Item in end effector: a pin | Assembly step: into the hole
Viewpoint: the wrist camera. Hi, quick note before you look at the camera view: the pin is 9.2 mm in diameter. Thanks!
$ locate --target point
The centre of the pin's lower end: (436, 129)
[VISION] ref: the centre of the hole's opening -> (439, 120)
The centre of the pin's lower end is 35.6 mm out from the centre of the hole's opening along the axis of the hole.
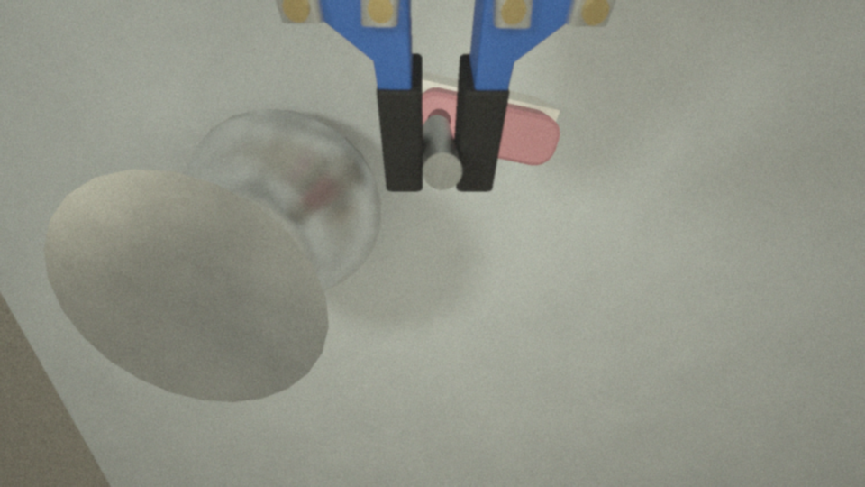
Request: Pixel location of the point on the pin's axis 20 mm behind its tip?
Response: (439, 146)
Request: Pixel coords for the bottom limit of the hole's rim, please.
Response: (439, 132)
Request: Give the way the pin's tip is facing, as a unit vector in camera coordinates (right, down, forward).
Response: [-0.02, -0.48, 0.87]
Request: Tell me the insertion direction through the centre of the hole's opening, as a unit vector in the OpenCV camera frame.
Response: [0.04, -0.44, 0.90]
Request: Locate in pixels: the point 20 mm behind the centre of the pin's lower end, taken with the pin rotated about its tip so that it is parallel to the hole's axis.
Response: (434, 143)
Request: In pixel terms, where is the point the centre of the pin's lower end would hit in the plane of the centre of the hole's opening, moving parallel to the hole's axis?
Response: (439, 112)
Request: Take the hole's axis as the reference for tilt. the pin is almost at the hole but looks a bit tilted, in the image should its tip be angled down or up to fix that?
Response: its tip should be angled down.
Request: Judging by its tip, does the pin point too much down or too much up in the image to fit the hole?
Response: up
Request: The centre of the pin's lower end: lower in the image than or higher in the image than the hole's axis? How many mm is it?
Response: 3 mm higher
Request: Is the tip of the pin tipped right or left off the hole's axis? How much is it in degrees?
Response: 4° left
